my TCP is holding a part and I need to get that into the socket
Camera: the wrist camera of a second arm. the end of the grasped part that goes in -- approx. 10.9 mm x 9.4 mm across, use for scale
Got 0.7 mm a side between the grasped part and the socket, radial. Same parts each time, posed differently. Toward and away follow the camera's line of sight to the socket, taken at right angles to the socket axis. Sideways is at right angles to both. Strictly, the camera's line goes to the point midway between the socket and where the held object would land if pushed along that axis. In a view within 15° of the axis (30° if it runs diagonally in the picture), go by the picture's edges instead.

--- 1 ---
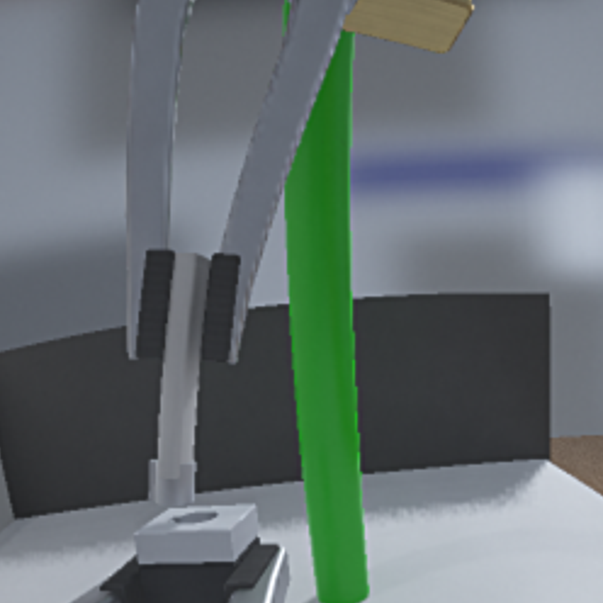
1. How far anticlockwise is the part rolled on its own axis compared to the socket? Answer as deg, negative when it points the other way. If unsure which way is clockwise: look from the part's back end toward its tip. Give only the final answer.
-1
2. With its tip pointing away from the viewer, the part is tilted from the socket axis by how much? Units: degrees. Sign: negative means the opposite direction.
0
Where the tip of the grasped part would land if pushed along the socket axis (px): (176, 520)

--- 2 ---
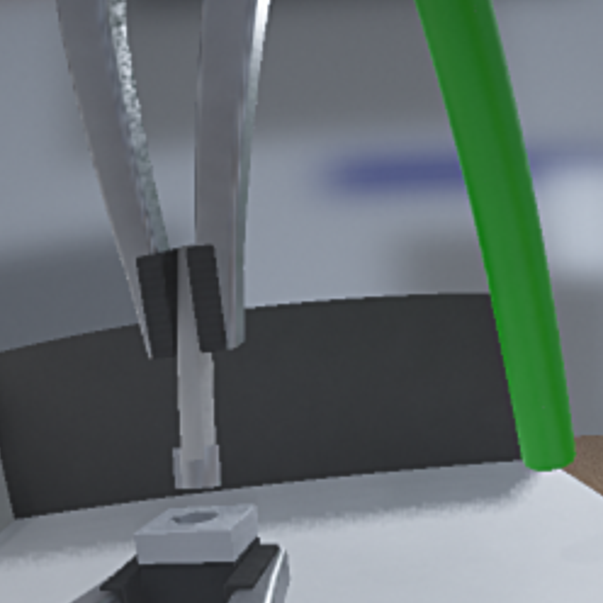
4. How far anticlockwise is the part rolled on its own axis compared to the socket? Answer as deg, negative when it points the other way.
0
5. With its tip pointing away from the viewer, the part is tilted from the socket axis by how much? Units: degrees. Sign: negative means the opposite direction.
-9
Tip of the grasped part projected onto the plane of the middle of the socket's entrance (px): (204, 515)

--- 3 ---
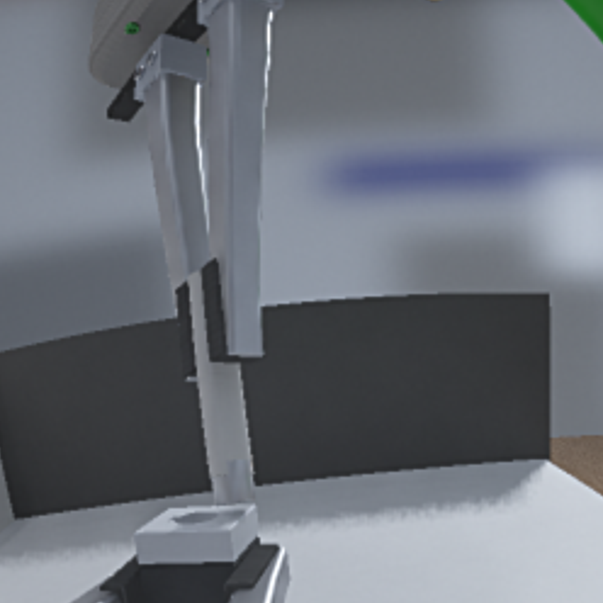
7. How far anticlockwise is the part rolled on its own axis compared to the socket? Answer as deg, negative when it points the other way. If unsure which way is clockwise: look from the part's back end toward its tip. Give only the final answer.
-28
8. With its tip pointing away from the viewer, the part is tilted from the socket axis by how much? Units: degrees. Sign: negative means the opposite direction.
-16
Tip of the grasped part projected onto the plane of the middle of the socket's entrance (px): (237, 512)

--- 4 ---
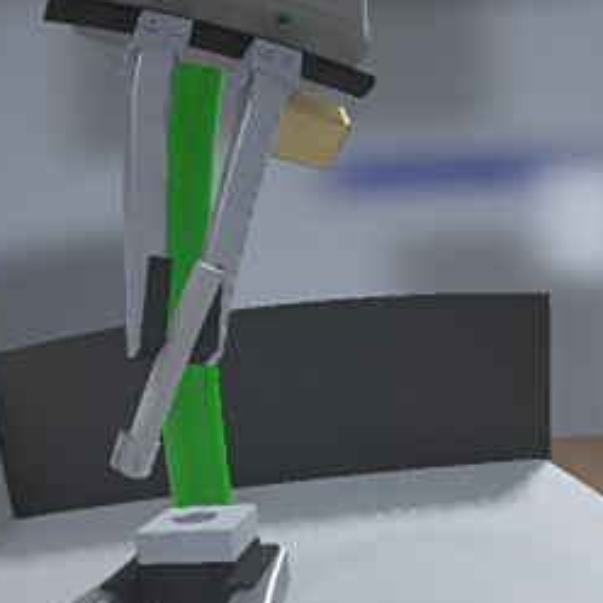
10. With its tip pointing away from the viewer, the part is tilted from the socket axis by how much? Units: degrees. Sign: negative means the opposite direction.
16
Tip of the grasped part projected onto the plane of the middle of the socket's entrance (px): (137, 505)
